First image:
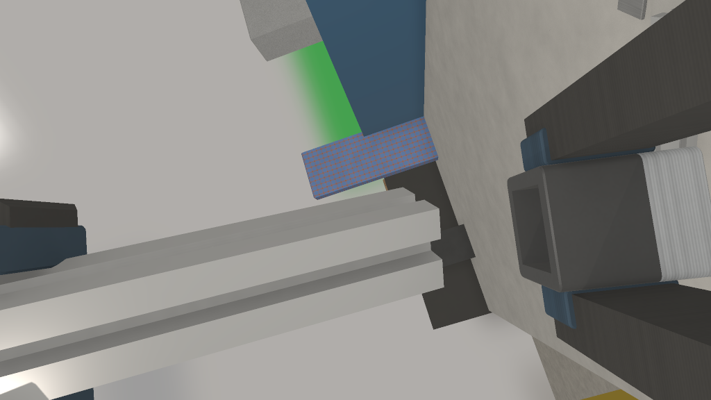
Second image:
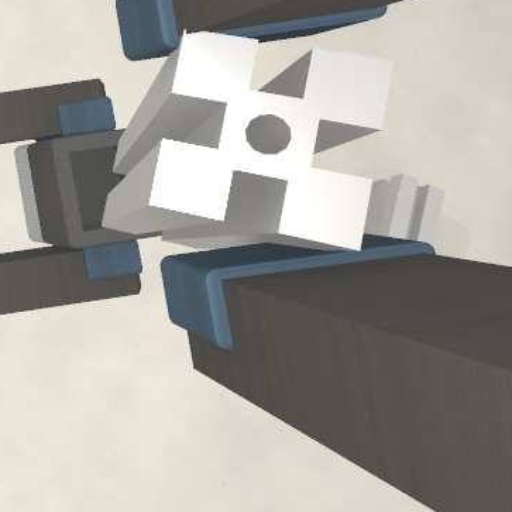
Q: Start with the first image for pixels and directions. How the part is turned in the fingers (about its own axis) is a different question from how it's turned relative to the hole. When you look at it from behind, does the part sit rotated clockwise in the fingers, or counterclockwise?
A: clockwise
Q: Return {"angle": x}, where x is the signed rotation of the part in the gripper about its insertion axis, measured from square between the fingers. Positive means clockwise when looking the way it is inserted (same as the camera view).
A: {"angle": 20}
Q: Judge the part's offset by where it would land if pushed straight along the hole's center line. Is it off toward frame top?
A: Yes
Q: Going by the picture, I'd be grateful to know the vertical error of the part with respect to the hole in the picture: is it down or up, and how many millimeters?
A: Up, 1.6 mm
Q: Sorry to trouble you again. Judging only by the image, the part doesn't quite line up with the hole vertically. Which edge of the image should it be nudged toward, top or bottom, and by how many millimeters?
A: Bottom, 1.6 mm
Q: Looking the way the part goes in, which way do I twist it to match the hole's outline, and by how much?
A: Counterclockwise, 22°
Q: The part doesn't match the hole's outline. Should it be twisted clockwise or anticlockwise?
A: anticlockwise
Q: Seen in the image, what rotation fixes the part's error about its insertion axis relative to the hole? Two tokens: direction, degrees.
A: anticlockwise 22
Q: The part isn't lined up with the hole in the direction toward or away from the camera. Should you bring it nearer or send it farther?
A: Farther
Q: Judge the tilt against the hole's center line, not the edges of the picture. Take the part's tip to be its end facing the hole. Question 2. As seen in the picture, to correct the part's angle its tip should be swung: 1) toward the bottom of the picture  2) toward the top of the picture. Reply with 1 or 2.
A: 1
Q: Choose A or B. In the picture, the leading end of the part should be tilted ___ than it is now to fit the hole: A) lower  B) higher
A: A
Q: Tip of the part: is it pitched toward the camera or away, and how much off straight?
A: Away, 18°
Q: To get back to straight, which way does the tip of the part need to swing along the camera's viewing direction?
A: Toward the camera
